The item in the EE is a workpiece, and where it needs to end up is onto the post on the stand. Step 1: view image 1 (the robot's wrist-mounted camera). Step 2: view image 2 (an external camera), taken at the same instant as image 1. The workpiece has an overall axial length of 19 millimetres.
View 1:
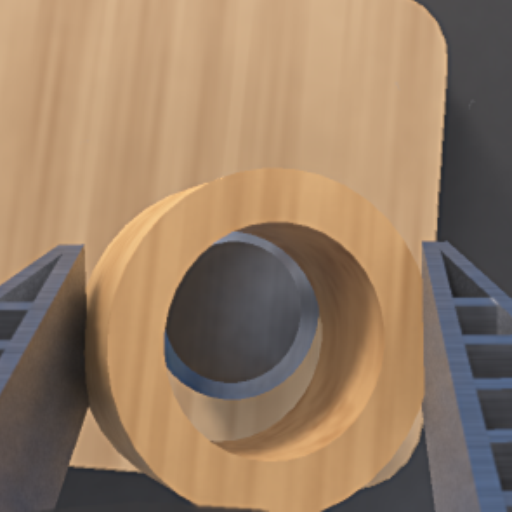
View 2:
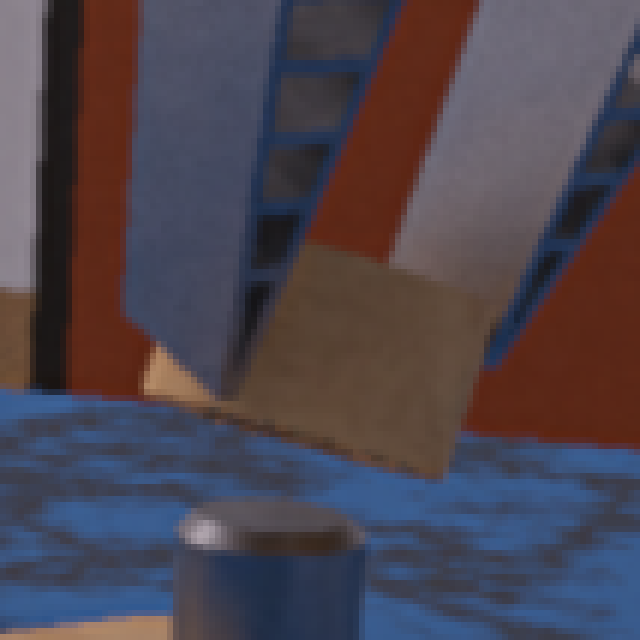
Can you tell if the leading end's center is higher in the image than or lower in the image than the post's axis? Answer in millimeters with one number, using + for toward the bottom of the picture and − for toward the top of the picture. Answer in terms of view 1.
2.2

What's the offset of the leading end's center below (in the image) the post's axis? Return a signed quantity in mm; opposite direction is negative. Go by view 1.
2.2

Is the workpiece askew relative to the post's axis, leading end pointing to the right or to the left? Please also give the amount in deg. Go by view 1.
Left, 20°

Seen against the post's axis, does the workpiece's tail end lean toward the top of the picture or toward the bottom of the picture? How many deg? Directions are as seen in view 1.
Up, 1°
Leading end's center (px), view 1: (226, 334)
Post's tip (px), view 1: (232, 311)
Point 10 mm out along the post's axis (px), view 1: (225, 313)
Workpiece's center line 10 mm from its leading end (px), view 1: (252, 336)
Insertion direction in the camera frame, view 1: [-0.03, 0.22, 0.97]
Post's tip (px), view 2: (272, 515)
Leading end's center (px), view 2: (291, 437)
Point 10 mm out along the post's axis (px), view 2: (277, 422)
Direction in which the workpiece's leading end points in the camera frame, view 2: [-0.29, 0.96, 0.00]
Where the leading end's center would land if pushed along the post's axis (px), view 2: (286, 519)
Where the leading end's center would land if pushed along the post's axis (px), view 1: (232, 331)
